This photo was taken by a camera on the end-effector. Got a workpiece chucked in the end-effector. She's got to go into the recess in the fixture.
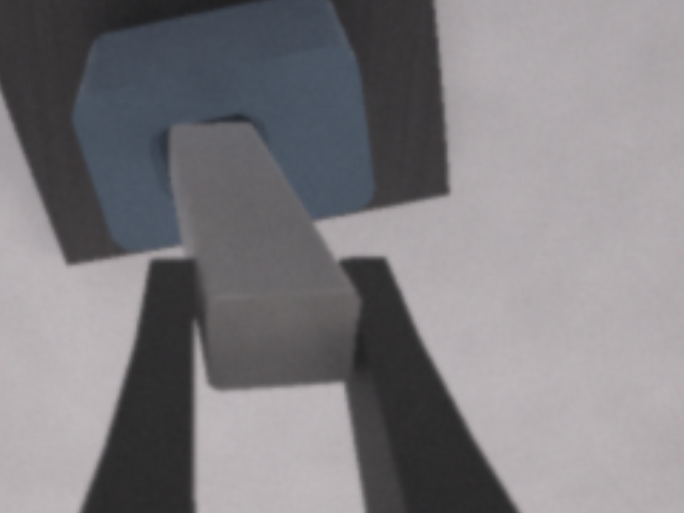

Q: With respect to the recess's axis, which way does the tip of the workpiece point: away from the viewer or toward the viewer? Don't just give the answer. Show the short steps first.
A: If it were straight, the workpiece would be seen about 30° from end-on
It's seen about 16° from end-on
Its tail end leans 30 - 16 = 14° toward the viewer, so its tip points away from the viewer
So: away
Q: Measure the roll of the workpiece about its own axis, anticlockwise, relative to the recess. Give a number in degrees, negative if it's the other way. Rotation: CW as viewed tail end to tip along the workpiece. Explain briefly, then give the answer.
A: Across its tip, its midline runs from x=169, y=153 to x=254, y=151
Matched to the recess, that would run from x=170, y=162 to x=253, y=142
So it's rolled about 13° clockwise
So: -13
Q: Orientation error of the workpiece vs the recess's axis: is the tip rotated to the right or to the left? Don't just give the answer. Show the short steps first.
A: Tip at x=212, y=152
50 mm back along its center line: x=254, y=266
If it were straight, that would be at x=219, y=356
The difference has a component of 37.1 px to the right
At about 8.29 px/mm, that's 37.1 / 8.29 = 4.5 mm
Its tail end leans asin(4.5 / 50) = 5° that way, so its tip points to the left
So: left
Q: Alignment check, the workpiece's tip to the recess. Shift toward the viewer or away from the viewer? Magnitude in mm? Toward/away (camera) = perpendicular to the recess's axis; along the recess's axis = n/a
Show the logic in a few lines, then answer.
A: Tip at x=212, y=152, recess at x=211, y=158
Gap along the axis ≈ 8.8 mm
Pushed straight in, it lands at x=211, y=128
Its miss has a component of 29.7 px toward the viewer
Scale that way ≈ 4.68 px/mm
Offset = 29.7 / 4.68 = 6.3 mm
So: 6.3 mm away
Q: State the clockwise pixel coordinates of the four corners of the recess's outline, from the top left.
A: x=154, y=135, x=253, y=115, x=267, y=180, x=172, y=198
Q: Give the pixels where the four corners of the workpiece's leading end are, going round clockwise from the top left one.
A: x=168, y=124, x=254, y=121, x=254, y=180, x=170, y=182
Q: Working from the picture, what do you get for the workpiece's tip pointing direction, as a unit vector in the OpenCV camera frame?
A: [-0.08, -0.29, 0.95]
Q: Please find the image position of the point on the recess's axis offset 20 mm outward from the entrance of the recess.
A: x=214, y=219
